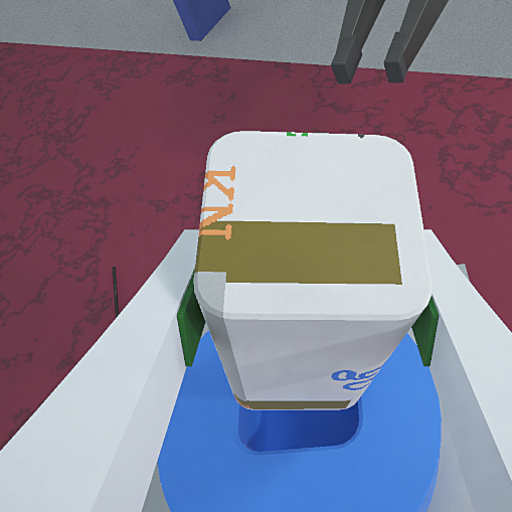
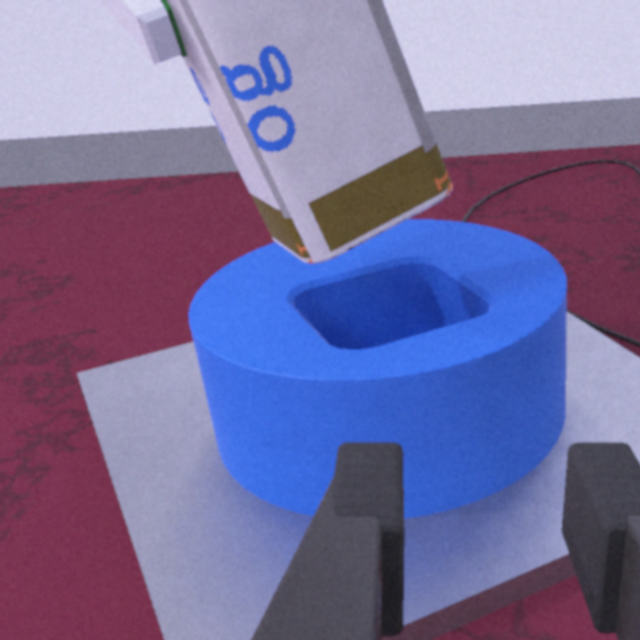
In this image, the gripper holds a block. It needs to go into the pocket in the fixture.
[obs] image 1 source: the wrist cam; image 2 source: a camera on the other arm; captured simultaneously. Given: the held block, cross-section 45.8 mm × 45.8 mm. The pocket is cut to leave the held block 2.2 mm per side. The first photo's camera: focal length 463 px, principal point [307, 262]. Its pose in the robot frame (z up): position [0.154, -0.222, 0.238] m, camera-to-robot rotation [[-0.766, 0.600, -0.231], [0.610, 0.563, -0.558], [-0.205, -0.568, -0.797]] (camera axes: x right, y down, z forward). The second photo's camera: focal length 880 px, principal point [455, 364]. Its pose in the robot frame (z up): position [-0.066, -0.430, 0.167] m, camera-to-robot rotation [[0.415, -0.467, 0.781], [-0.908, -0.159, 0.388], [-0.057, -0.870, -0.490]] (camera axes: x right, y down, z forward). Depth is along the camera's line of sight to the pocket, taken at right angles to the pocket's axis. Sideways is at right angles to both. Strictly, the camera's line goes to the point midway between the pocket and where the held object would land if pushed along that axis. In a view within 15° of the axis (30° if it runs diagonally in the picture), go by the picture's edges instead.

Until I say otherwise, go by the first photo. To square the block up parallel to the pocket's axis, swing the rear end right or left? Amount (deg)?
10 deg left
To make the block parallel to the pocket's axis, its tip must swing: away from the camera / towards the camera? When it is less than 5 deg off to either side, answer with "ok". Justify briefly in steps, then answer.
Tip at [297, 346]
50 mm back along its center line: [303, 290]
If it were straight, that would be at [258, 273]
The difference has a component of 33.8 px towards the camera
At about 2.87 px/mm, that's 33.8 / 2.87 = 11.8 mm
Its rear end leans asin(11.8 / 50) = 14° that way, so its tip points away from the camera
Answer: Towards
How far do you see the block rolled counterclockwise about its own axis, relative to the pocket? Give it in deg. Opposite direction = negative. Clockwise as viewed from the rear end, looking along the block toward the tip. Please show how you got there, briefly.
Across its tip, its midline runs from [237, 346] to [355, 347]
Matched to the pocket, that would run from [237, 347] to [355, 346]
So it's rolled about 1° clockwise
Answer: -1
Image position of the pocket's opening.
[295, 385]
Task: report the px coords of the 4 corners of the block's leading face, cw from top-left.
[240, 292], [352, 293], [360, 407], [234, 408]
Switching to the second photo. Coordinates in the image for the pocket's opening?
[388, 298]
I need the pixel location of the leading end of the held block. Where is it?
[360, 215]
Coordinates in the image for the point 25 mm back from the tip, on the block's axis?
[323, 132]
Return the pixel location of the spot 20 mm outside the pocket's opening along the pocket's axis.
[381, 236]
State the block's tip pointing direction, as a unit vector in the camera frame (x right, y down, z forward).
[0.34, 0.82, 0.46]
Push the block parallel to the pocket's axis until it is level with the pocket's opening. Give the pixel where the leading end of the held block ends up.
[371, 307]
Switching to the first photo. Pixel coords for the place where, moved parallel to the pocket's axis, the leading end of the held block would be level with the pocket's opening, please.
[312, 375]
